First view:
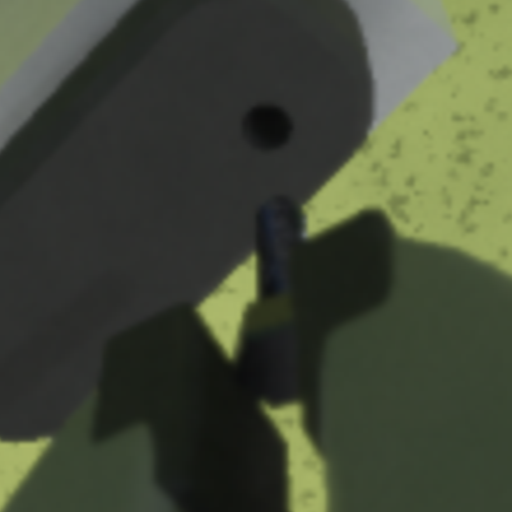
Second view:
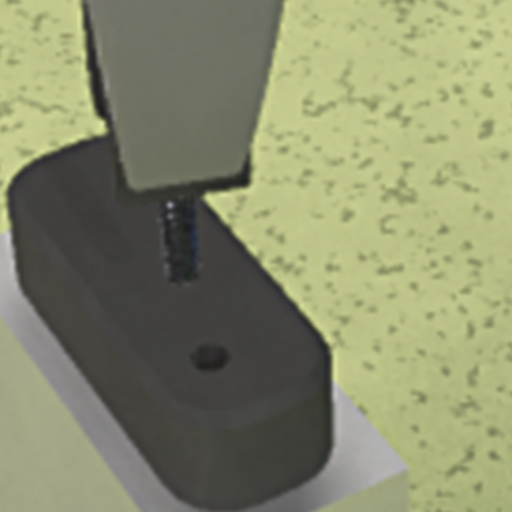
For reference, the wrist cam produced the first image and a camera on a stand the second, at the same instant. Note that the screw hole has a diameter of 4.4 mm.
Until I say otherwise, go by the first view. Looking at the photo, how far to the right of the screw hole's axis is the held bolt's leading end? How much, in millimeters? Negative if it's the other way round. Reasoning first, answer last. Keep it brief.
Tip at (281, 218), screw hole at (266, 127)
Gap along the axis ≈ 13.0 mm
Pushed straight in, it lands at (278, 150)
Its miss has a component of 11.7 px to the right
Scale that way ≈ 11.7 px/mm
Offset = 11.7 / 11.7 = 1.0 mm
So: 1.0
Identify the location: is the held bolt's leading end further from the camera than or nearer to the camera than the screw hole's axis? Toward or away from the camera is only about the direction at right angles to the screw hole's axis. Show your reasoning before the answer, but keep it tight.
The first view: tip at (281, 218), screw hole at (266, 127)
The second view: tip at (182, 273), screw hole at (210, 357)
Let g be the gap along the axis, d the offset away from the first view's camera, and s the offset to the right in the first view
s ≈ 1.0 mm
In the first view it looks 7.0 mm out along the axis: 0.38 g + 0.92 d - 0.01 s = 7.0
In the second view it looks 9.1 mm out along the axis: 0.72 g + 0.23 d - 0.66 s = 9.1
Solving: g = 12.8 mm, d = 2.3 mm
So: Further
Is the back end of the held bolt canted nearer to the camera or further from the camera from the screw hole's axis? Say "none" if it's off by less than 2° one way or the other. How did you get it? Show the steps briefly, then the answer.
If it were straight, the held bolt would be seen about 26° from end-on
It's seen about 26° from end-on
Its back end leans 26 - 26 = 0°
So: none
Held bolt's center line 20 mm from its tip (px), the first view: (285, 355)
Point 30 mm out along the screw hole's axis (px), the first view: (269, 303)
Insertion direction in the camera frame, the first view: [0.00, -0.36, 0.93]
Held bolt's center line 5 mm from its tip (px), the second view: (179, 238)
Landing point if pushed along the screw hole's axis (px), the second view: (188, 360)
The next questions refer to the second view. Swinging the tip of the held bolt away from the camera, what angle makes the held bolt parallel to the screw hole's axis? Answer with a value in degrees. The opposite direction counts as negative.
0
